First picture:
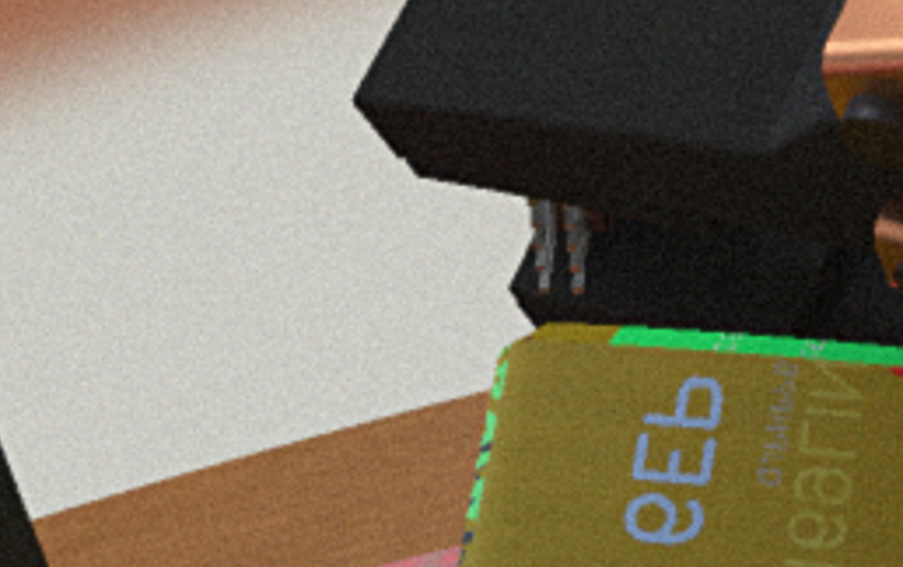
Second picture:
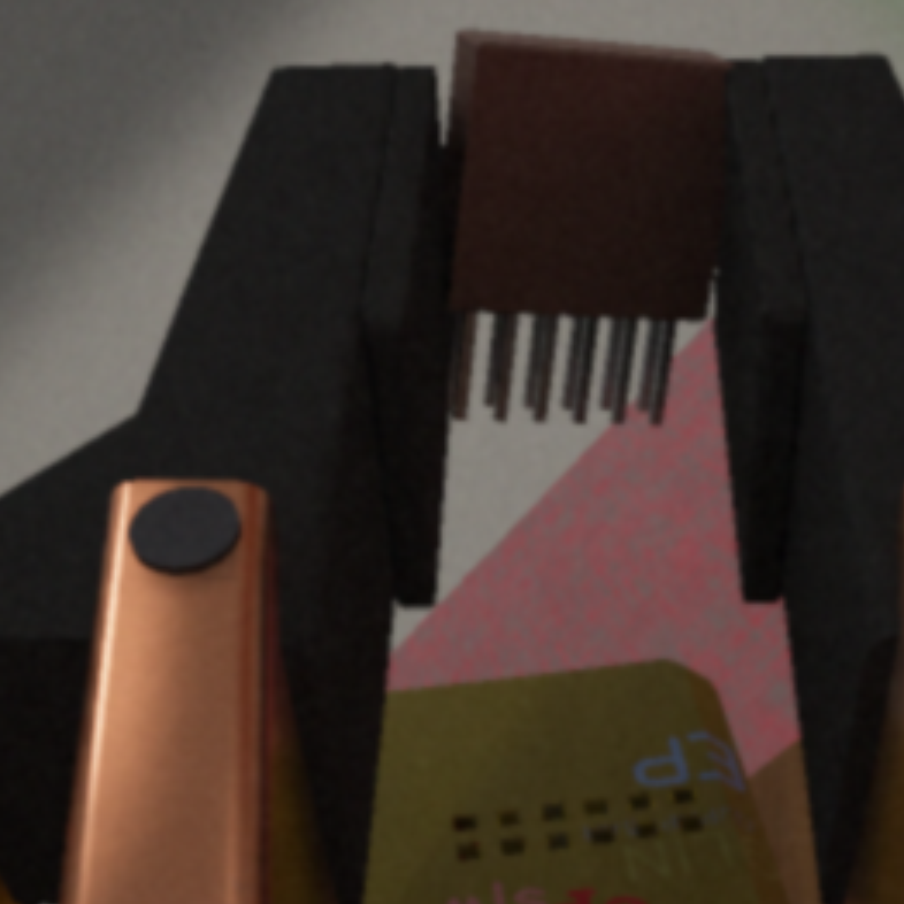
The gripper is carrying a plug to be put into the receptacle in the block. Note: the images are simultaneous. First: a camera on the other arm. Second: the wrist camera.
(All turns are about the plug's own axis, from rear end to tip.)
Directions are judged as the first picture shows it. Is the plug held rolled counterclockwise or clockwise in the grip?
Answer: Clockwise
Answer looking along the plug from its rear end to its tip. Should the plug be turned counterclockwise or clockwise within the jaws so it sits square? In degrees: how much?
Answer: 16° clockwise
